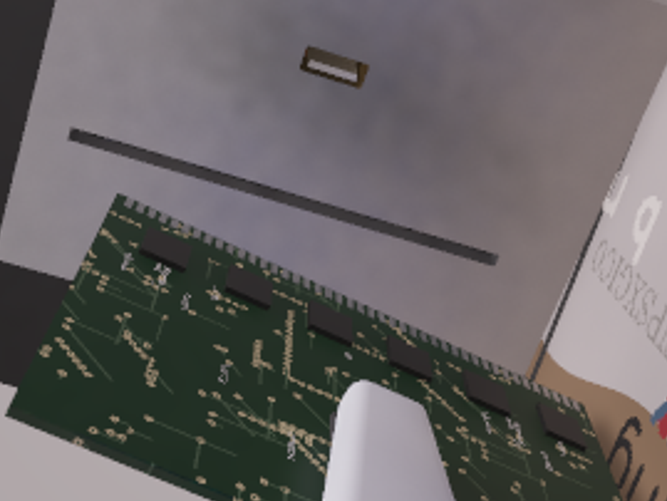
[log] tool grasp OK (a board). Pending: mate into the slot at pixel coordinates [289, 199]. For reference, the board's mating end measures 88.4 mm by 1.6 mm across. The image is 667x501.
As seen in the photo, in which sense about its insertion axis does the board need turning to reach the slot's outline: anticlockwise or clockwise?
anticlockwise

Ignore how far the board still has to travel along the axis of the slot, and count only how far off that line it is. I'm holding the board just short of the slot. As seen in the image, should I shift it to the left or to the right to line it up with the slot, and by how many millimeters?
To the left, 11.5 mm

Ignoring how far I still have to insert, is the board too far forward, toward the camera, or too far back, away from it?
It's too far back.

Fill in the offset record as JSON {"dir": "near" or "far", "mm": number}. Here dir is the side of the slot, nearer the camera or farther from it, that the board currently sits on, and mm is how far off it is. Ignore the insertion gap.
{"dir": "far", "mm": 4.7}

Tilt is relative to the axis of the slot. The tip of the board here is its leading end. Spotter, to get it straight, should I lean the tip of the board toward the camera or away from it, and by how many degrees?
Toward the camera, 2°

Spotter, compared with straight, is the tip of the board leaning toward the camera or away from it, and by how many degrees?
Away from the camera, 2°
